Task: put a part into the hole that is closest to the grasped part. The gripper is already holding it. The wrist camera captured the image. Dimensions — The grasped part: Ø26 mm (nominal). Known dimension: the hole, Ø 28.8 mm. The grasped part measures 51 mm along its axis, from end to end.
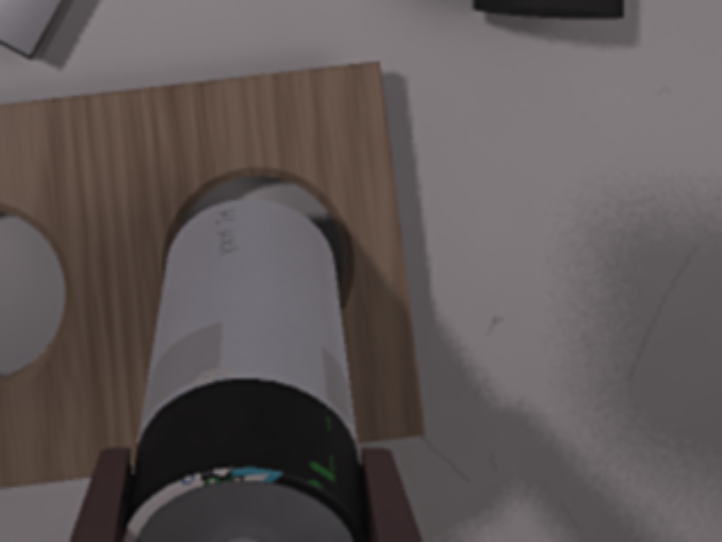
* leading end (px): (250, 270)
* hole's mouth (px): (258, 264)
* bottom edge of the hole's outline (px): (258, 352)
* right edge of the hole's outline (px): (344, 264)
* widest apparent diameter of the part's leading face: 167 px
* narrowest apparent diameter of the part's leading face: 141 px
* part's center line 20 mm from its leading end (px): (248, 362)
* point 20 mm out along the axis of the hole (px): (262, 296)
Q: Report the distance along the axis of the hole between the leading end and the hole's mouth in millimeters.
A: Hard to tell when looking along the axis: roughly 6 to 23 mm. A side view would help.
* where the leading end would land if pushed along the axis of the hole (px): (249, 256)
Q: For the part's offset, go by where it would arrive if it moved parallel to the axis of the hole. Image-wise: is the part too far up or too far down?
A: Too far up
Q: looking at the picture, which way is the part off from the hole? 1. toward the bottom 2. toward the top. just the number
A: 2
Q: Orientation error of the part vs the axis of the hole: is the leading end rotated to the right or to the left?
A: right
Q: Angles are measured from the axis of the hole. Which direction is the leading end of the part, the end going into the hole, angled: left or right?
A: right
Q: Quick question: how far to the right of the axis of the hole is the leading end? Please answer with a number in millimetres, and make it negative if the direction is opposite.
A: -1.5
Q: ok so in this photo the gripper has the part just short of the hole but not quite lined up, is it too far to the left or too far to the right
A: too far to the left
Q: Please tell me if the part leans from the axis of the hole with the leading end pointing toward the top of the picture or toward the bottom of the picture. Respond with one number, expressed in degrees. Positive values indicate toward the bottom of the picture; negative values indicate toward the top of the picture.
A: -23
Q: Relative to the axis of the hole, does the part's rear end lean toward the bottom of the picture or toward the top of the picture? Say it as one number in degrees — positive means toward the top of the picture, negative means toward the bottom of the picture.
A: -23
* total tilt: 23°
